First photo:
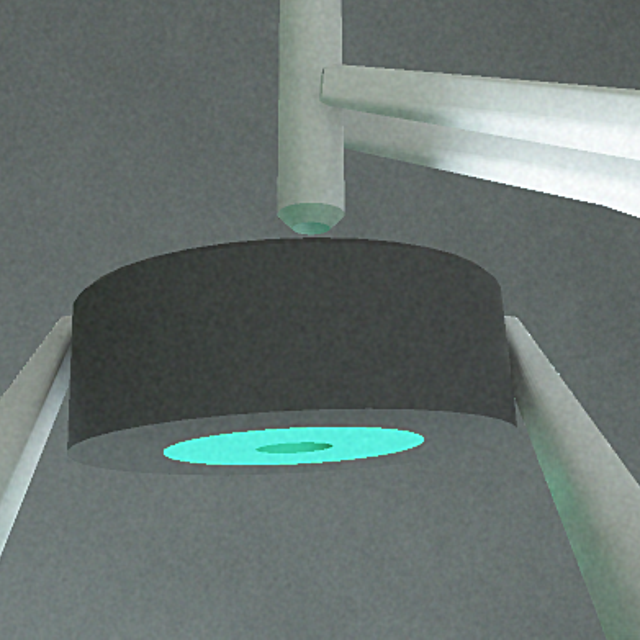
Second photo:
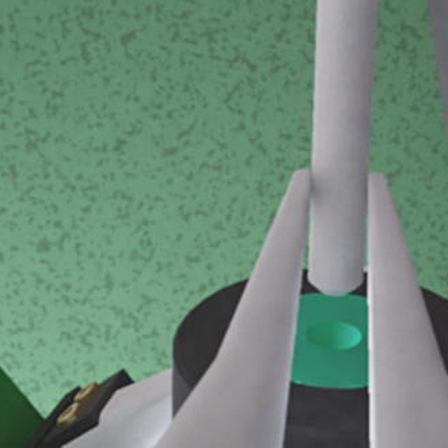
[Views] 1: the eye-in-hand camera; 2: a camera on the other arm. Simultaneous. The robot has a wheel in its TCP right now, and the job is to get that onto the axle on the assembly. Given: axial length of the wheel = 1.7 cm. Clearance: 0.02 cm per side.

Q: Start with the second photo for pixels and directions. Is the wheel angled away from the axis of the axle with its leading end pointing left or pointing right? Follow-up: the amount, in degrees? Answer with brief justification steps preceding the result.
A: Leading end at (333, 335)
10 mm back along its center line: (330, 392)
If it were straight, that would be at (330, 390)
The difference has a component of 0.5 px left
At about 6.23 px/mm, that's 0.5 / 6.23 = 0.1 mm
Its back end leans asin(0.1 / 10) = 1° that way, so its leading end points right
Answer: 1° right
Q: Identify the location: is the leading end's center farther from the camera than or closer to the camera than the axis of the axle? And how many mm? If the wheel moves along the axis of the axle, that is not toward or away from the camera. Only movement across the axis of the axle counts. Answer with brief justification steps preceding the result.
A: The second photo: leading end at (333, 335), axle at (335, 288)
The first photo: leading end at (288, 303), axle at (311, 228)
Let g be the gap along the axis, d the offset away from the second photo's camera, and s the offset to the right in the second photo
s ≈ 0.0 mm
In the second photo it looks 7.1 mm out along the axis: 0.88 g - 0.48 d = 7.1
In the first photo it looks -2.7 mm across the axis (right is positive): -0.98 d - 0.18 s = -2.7
Solving: g = 9.6 mm, d = 2.8 mm
Answer: 2.8 mm farther
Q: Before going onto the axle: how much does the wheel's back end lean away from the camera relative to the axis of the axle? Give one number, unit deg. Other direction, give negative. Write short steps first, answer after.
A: Leading end at (333, 335)
10 mm back along its center line: (330, 392)
If it were straight, that would be at (330, 390)
The difference has a component of 1.7 px closer to the camera
At about 3.82 px/mm, that's 1.7 / 3.82 = 0.4 mm
Its back end leans asin(0.4 / 10) = 2° that way, so its leading end points farther from the camera
Answer: -2
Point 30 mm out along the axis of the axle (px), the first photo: (311, 481)
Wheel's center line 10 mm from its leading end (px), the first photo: (292, 387)
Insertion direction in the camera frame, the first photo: [-0.01, -0.93, 0.37]
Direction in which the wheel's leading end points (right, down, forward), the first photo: [-0.05, -0.93, 0.37]
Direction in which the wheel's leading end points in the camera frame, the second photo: [0.05, -0.98, -0.21]
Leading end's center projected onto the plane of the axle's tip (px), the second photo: (335, 279)
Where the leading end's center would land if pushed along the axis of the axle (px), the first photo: (289, 227)
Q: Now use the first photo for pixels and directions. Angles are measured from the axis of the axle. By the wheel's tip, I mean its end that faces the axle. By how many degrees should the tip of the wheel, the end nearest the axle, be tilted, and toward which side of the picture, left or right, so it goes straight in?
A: 3° to the right
